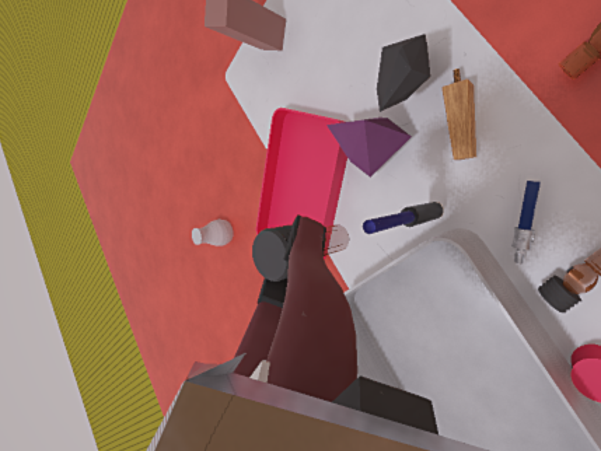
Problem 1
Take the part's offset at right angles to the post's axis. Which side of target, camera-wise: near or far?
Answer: Far.
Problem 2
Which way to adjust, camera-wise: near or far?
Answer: Near.
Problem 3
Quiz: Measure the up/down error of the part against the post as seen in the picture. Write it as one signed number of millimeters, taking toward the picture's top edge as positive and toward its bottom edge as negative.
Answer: -2 mm
